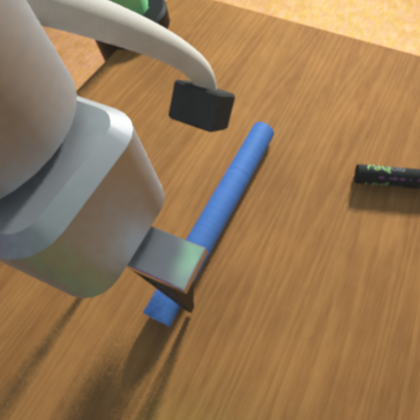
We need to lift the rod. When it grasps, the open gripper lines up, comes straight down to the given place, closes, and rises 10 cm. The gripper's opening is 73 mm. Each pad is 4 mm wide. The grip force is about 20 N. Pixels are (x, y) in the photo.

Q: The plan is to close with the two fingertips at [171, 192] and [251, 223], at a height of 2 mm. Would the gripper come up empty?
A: No.
